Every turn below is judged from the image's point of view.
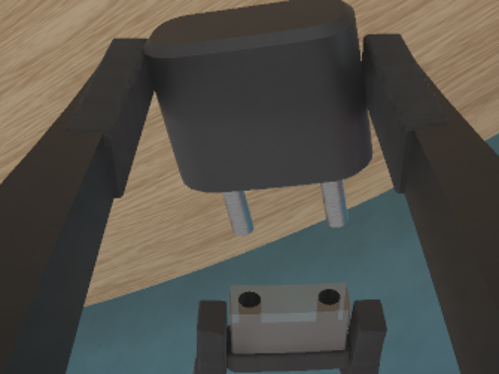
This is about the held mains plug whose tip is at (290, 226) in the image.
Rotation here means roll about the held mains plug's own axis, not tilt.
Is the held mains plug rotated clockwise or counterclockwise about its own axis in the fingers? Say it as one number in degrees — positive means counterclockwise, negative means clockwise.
-6
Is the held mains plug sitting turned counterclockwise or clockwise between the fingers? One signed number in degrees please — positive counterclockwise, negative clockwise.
-6
